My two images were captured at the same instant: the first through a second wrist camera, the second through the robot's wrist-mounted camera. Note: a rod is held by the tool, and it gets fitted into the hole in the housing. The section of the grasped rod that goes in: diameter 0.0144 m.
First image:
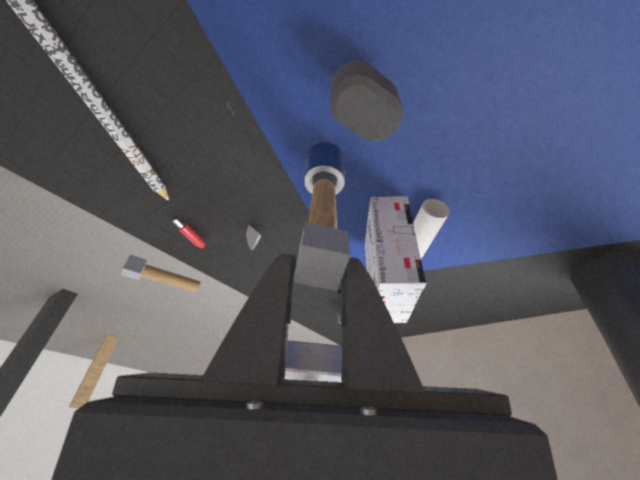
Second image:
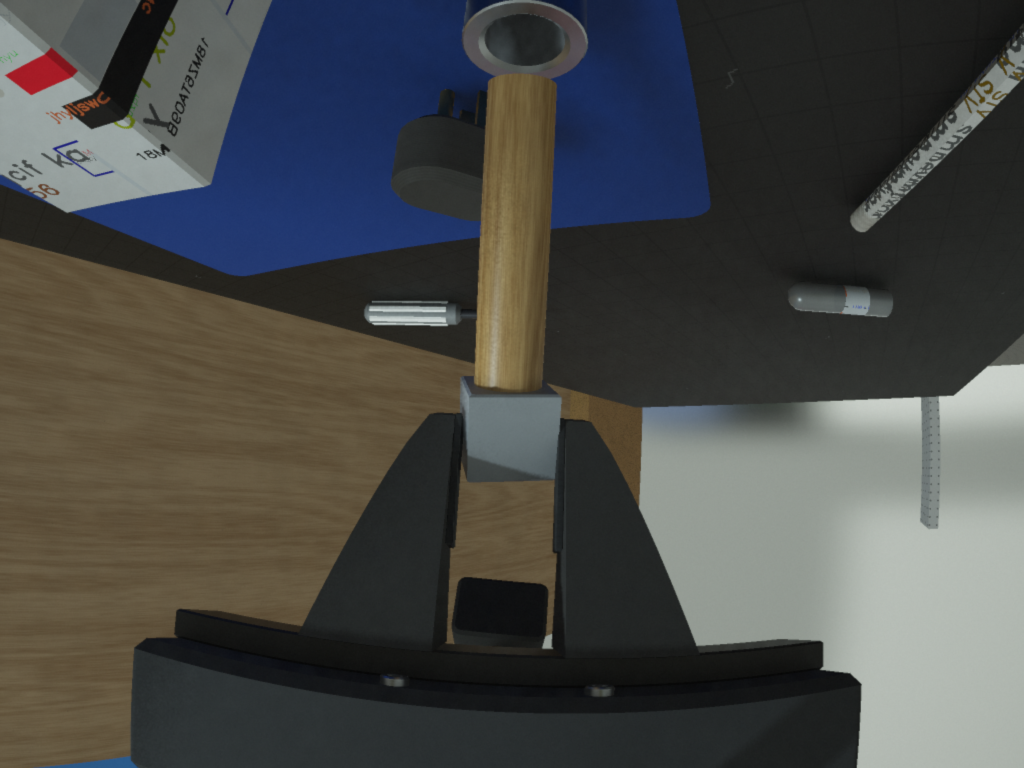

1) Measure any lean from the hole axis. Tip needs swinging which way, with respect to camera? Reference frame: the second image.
Away from the camera.
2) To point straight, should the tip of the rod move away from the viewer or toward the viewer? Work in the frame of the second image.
away
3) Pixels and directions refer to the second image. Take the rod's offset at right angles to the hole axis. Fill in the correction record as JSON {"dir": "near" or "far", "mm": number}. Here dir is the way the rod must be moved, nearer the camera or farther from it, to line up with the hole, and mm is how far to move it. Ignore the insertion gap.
{"dir": "near", "mm": 2.6}
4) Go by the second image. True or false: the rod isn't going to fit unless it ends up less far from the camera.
True
